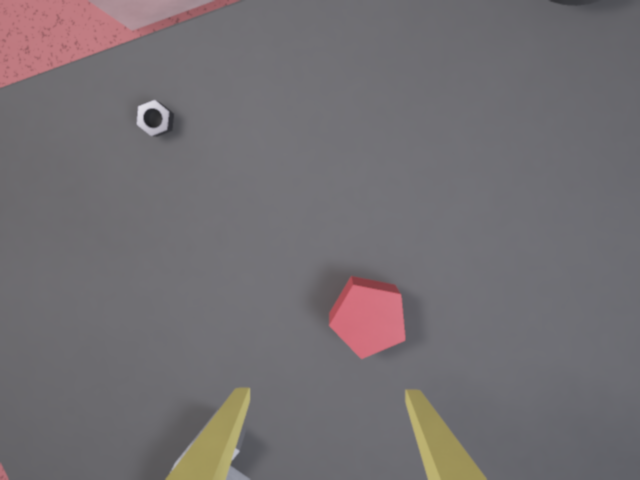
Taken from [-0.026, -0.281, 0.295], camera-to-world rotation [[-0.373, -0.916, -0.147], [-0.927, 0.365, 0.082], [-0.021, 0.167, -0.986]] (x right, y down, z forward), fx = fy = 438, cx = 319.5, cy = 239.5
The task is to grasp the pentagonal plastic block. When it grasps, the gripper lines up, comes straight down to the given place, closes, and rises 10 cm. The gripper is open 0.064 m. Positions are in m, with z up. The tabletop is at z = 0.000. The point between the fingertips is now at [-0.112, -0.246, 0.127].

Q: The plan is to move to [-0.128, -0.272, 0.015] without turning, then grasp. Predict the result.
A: It's held firmly, and lifts cleanly.

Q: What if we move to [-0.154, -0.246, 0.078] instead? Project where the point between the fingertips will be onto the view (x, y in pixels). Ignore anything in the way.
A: [357, 415]

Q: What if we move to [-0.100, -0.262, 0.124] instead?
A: [353, 353]

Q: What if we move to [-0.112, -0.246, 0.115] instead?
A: [327, 379]

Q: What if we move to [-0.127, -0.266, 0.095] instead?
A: [376, 373]

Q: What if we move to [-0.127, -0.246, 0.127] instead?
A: [341, 425]

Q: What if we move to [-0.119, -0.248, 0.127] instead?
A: [338, 408]

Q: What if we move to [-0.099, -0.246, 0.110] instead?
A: [316, 349]

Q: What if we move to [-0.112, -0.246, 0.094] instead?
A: [327, 358]
